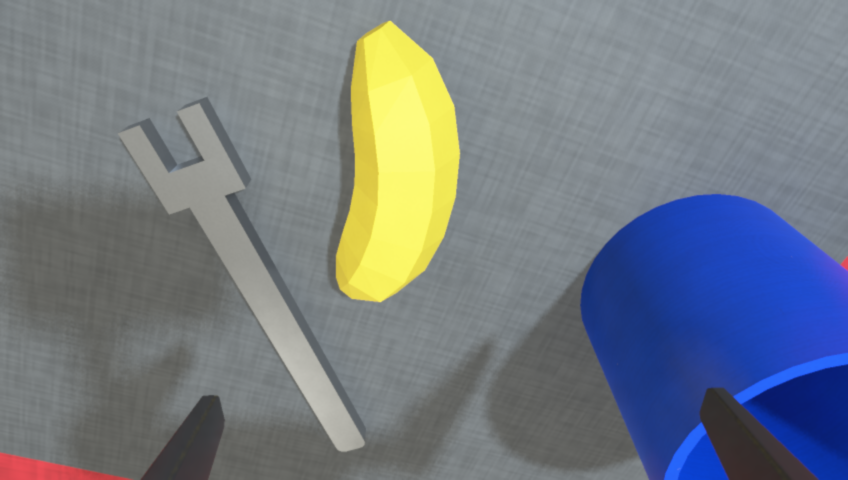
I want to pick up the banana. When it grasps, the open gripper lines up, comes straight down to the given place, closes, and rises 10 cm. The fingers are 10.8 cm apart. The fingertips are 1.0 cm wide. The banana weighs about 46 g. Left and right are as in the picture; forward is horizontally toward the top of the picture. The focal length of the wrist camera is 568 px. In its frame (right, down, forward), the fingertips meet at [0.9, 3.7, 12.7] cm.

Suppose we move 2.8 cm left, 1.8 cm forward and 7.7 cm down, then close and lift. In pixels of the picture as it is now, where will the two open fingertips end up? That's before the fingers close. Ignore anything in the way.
[196, 192] and [527, 189]

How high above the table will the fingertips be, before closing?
1.1 cm

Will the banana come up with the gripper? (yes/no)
yes

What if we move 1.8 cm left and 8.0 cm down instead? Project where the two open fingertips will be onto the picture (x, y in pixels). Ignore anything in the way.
[239, 236] and [550, 232]

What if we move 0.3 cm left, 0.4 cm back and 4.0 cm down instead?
[256, 316] and [629, 310]

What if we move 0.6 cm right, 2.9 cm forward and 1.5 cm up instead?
[201, 350] and [812, 341]

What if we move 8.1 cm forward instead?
[131, 22] and [826, 17]

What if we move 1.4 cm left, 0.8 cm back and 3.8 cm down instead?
[218, 332] and [591, 326]

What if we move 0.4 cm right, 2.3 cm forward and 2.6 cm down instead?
[252, 259] and [692, 253]
